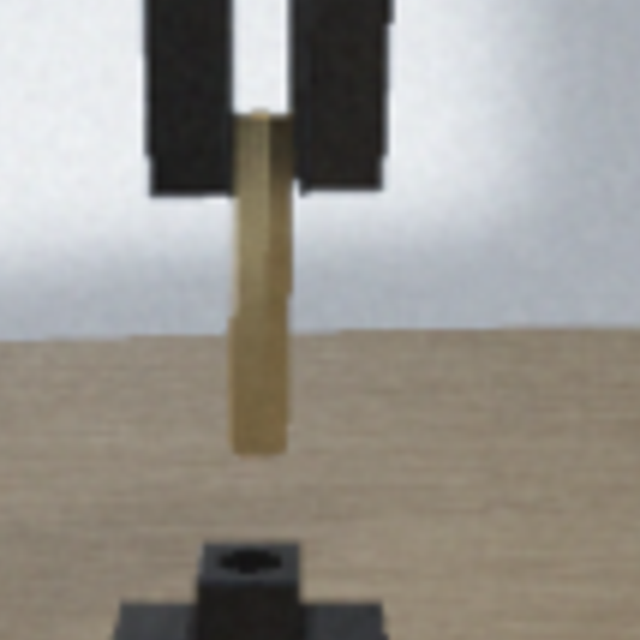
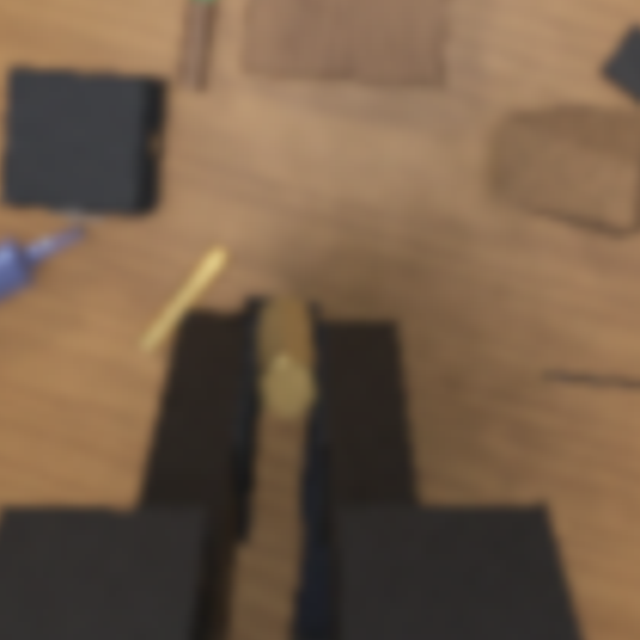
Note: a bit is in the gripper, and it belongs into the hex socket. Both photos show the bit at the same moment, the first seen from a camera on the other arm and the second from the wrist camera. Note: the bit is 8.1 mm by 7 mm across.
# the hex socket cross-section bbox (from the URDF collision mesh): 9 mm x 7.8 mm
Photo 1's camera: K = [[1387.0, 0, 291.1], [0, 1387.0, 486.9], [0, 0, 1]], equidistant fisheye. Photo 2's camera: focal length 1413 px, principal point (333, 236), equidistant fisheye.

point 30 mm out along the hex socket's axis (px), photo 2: (271, 400)
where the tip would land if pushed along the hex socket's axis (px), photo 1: (258, 536)
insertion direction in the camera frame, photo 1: [0.00, 0.95, 0.32]
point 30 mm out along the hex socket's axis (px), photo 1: (247, 321)
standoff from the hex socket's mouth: 11.7 mm
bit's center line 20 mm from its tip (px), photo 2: (286, 348)
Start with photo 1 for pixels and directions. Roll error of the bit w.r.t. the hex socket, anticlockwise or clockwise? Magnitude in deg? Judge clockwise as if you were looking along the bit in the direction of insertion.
Can't tell exactly from this view: somewhere between 9° clockwise and 20° anticlockwise. A closer look or another angle would help.
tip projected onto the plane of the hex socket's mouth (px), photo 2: (286, 308)
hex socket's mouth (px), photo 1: (250, 561)
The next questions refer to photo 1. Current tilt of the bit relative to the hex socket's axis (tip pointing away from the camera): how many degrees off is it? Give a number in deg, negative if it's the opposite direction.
+3
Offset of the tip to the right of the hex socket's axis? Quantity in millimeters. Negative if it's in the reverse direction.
+1.0
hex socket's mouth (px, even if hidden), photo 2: (275, 362)
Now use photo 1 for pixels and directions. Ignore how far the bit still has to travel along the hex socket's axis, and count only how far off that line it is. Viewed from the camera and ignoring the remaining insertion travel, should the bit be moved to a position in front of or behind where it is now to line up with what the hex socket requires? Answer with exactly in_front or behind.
in_front
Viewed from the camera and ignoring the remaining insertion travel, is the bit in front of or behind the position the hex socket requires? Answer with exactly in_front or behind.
behind
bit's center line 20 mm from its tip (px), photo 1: (260, 295)
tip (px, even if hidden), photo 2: (285, 319)
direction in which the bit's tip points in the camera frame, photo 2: [-0.04, -0.14, 0.99]
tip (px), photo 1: (257, 449)
